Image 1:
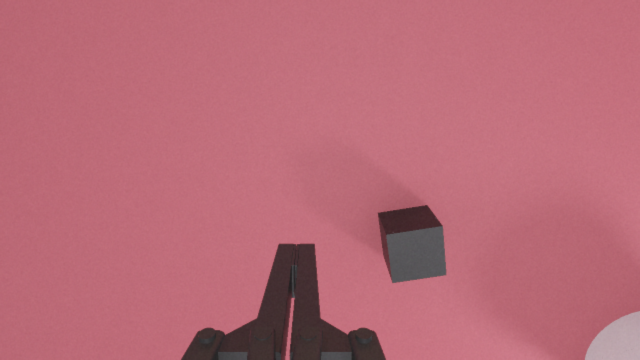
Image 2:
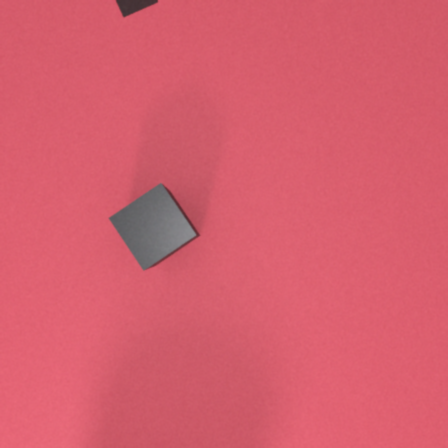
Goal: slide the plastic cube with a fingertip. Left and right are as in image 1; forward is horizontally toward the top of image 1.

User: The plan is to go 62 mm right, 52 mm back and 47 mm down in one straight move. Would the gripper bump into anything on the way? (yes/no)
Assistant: no
